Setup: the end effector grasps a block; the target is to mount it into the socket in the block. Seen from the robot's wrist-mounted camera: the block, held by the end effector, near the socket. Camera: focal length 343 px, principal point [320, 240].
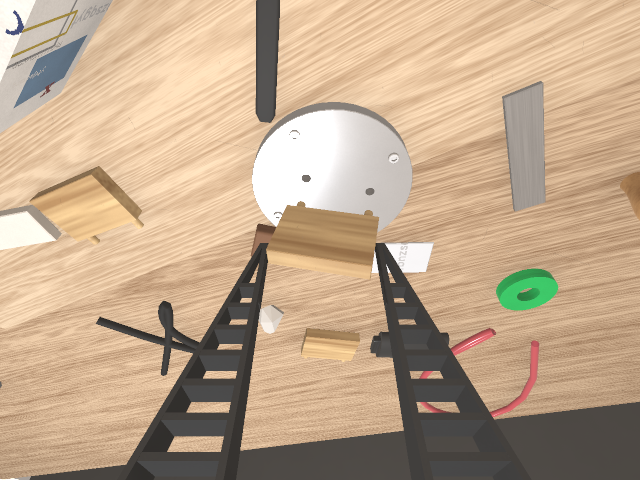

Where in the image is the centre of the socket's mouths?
[338, 185]
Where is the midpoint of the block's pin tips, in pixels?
[334, 208]
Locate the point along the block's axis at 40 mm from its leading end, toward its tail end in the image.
[319, 258]
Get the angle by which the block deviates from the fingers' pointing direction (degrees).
12 degrees
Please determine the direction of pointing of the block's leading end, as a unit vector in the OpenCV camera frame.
[0.21, -0.67, 0.72]
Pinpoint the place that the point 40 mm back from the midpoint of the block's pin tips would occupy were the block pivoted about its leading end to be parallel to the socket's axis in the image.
[337, 259]
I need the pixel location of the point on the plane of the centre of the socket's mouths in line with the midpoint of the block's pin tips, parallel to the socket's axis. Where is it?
[334, 194]
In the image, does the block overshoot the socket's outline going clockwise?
No.
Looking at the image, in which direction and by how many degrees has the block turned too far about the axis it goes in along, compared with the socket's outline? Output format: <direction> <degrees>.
counterclockwise 14
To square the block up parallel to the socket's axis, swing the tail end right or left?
right
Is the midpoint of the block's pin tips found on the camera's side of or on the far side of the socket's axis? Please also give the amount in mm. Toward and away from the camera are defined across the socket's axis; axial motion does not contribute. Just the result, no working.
far side, 6 mm
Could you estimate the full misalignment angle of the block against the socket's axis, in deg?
12 degrees
